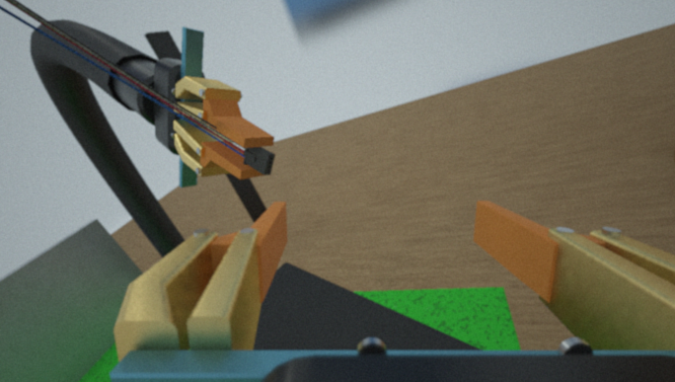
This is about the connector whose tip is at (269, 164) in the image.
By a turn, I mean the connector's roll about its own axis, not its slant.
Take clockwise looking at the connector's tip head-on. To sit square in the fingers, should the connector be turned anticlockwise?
Yes
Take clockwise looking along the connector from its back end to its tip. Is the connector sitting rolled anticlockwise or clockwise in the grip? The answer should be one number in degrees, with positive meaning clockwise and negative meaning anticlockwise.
-8
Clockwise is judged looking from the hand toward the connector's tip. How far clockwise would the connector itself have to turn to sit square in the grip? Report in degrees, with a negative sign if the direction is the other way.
8
